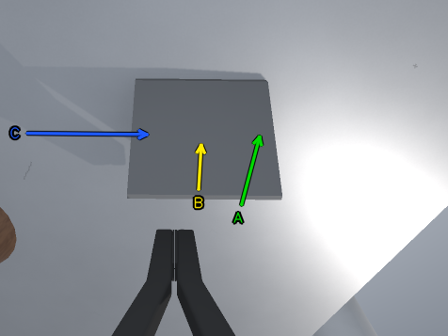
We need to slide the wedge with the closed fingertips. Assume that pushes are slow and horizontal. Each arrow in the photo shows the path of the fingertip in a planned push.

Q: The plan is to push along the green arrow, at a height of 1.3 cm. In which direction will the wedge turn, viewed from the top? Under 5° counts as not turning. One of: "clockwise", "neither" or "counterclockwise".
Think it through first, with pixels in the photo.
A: The push goes from [241, 204] to [259, 136].
In the photo, it goes mostly up.
The center of mass is at [200, 138].
The push's line passes right of the center of mass.
Pushing up, right of the center of mass, turns it counterclockwise.
Answer: counterclockwise
